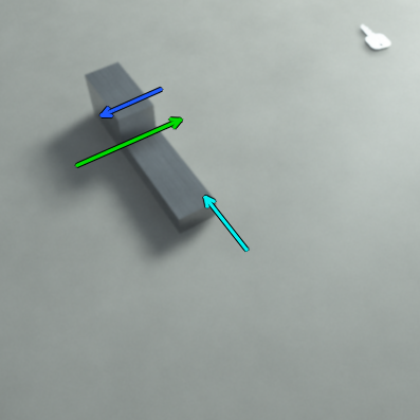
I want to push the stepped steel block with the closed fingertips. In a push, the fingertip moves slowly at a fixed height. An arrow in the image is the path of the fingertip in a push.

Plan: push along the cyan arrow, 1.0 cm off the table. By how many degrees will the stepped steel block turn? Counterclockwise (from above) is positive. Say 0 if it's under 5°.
0
